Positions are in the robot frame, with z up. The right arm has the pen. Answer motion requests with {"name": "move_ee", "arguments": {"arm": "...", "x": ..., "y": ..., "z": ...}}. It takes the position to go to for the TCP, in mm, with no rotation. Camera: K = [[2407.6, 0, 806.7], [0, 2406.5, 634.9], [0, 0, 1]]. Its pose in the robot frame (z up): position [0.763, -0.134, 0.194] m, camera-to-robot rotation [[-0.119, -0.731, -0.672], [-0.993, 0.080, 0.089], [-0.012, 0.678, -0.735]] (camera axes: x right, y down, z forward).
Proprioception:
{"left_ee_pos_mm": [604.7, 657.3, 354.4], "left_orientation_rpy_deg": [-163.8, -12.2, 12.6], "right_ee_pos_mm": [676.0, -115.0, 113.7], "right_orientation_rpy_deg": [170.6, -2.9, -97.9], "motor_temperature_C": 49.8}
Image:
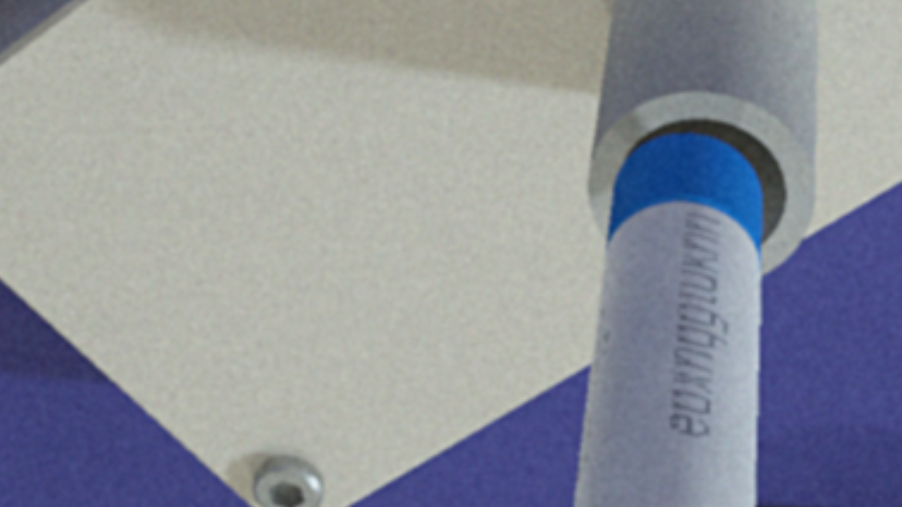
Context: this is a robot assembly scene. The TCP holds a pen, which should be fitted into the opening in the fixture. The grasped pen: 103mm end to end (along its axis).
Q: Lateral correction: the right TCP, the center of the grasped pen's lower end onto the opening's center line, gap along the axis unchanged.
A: {"name": "move_ee", "arguments": {"arm": "right", "x": 673.1, "y": -115.3, "z": 113.7}}
